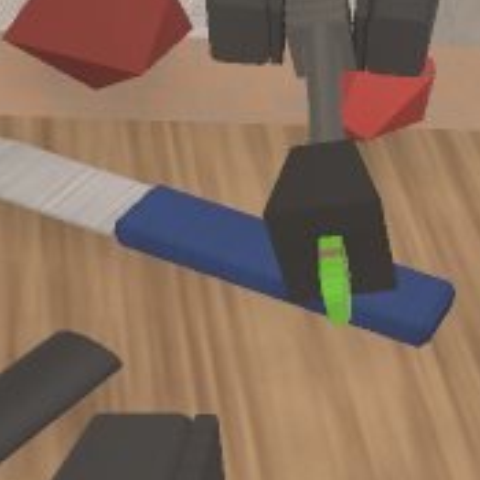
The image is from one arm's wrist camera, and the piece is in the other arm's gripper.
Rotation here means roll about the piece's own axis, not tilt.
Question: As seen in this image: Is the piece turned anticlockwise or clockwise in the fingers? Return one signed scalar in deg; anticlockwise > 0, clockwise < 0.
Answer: +10
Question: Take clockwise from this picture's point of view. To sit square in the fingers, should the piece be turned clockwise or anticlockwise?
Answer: clockwise
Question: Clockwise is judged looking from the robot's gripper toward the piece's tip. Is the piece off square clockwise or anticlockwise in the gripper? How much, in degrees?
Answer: clockwise, 10 degrees
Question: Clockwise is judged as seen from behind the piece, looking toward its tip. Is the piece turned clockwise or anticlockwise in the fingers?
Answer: clockwise
